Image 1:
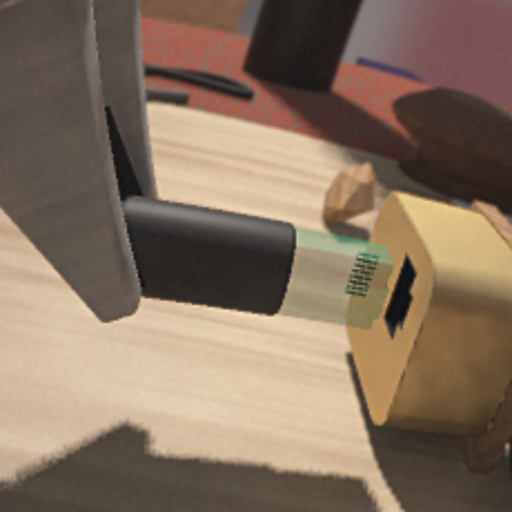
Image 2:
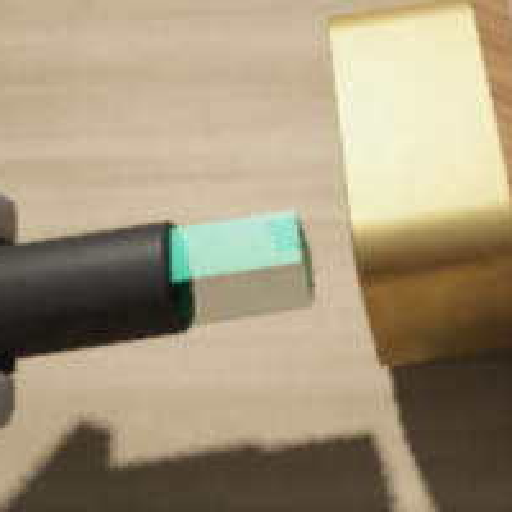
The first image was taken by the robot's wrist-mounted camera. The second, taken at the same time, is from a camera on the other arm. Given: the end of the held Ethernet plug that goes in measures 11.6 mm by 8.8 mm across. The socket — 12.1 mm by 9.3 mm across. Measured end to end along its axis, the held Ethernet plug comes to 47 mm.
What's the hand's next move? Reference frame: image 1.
Roll the held Ethernet plug 2° counterclockwise, as seen from its rear end. Move the held Ethernet plug 0.8 mm down in the image and 6.6 mm away from the camera. Then push it straight in.
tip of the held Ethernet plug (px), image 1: (378, 287)
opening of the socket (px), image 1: (399, 296)
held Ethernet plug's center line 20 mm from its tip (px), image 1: (251, 264)
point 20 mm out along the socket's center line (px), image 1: (282, 275)
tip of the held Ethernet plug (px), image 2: (307, 256)
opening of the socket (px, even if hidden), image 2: (354, 221)
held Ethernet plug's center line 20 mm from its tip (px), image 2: (139, 282)
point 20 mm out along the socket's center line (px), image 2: (194, 246)
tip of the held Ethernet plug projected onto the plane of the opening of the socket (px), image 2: (356, 249)
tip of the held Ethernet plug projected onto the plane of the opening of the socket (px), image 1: (413, 294)

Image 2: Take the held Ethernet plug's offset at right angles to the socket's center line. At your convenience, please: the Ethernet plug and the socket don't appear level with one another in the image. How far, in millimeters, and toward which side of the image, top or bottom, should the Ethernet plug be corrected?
Toward the top, 3.3 mm

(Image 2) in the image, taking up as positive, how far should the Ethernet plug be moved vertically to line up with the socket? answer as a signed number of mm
+3.3 mm
